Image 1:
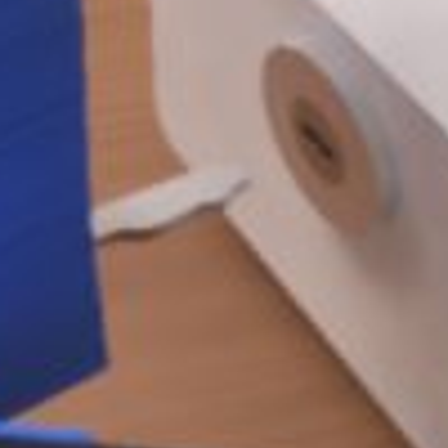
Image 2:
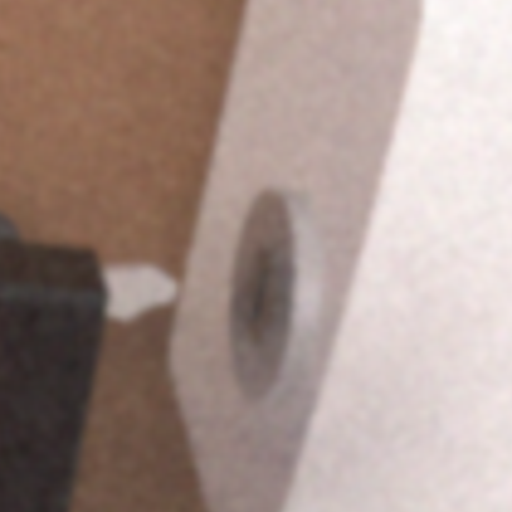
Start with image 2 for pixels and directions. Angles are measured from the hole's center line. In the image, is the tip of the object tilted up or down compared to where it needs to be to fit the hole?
up

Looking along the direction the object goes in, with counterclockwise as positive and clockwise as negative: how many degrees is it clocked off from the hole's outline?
8°

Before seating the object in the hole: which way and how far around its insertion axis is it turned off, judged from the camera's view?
counterclockwise 8°

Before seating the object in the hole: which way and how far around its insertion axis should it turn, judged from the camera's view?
clockwise 8°

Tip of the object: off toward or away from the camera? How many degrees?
Away, 8°
